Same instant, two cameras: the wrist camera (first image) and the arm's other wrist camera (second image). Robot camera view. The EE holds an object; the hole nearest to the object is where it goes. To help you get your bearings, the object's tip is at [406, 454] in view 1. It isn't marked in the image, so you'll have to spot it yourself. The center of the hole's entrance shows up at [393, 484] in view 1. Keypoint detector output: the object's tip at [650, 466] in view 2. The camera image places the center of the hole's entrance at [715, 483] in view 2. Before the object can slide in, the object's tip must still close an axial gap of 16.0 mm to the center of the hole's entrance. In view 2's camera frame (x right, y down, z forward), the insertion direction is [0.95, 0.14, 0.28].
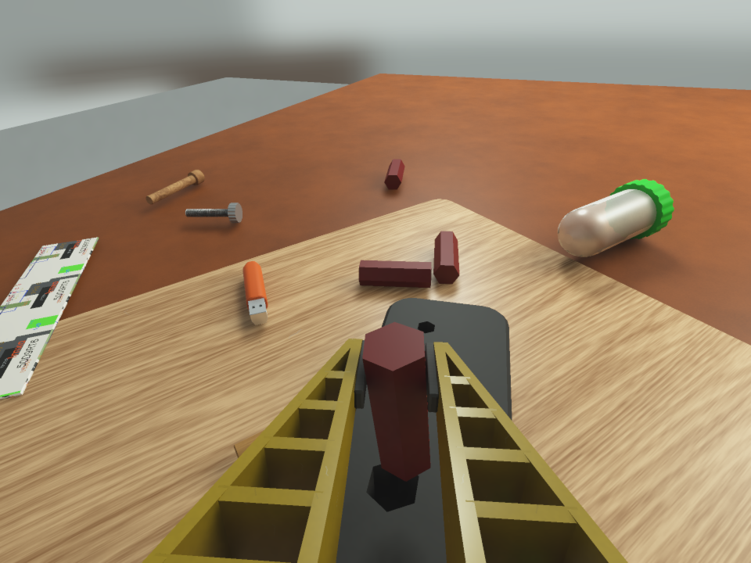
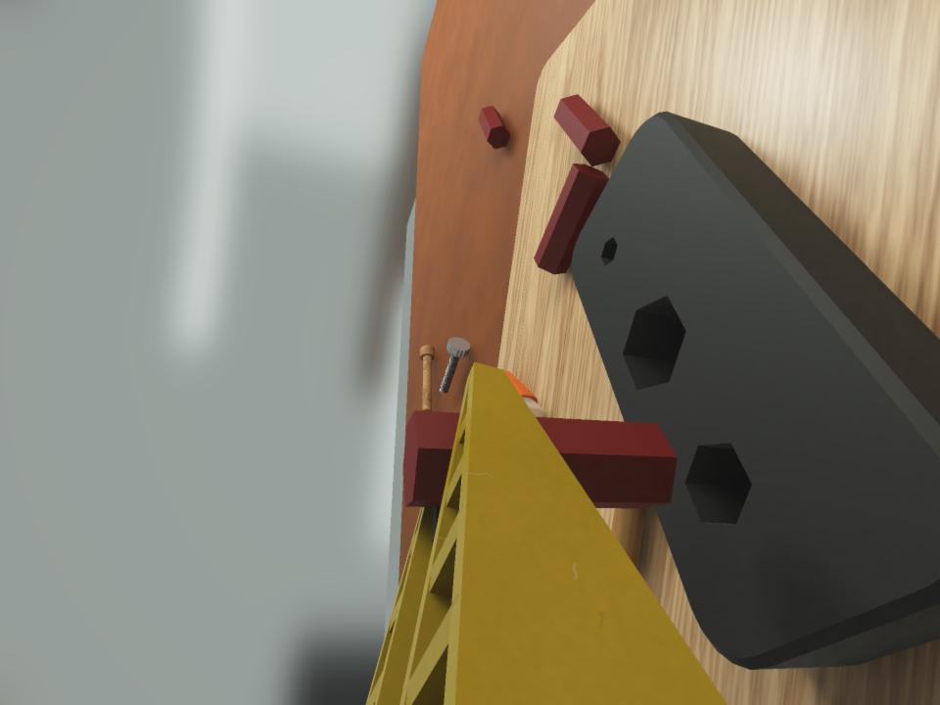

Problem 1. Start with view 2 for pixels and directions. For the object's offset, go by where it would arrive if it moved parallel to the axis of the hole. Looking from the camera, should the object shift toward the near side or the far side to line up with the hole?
Far side
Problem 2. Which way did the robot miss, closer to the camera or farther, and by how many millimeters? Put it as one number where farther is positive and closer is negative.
-3 mm
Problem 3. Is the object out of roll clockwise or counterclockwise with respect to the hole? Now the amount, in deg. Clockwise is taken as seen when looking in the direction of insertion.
Counterclockwise, 10°
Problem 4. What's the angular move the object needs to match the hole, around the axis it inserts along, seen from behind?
10 degrees clockwise
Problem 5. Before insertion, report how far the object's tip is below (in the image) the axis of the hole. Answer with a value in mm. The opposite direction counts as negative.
-2
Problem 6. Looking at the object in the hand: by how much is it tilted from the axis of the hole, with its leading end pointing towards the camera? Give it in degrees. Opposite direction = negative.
+3
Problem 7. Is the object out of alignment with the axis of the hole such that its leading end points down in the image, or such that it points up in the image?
Up
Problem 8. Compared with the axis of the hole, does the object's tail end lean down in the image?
Yes
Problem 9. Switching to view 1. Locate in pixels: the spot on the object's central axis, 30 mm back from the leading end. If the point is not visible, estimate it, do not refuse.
[397, 377]
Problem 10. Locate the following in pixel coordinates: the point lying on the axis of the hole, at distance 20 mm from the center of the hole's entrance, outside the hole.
[392, 442]
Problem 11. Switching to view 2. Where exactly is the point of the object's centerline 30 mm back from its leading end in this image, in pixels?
[474, 461]
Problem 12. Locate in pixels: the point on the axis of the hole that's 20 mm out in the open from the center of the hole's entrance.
[618, 474]
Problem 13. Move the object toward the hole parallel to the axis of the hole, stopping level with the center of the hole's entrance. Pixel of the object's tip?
[729, 473]
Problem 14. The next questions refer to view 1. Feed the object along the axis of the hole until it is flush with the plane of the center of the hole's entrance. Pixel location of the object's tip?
[405, 487]
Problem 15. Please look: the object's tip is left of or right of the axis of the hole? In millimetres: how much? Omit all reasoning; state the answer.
Right, 4 mm
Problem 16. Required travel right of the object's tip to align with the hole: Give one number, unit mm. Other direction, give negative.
-4
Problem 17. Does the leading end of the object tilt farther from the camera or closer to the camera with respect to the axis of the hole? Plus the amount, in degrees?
0°
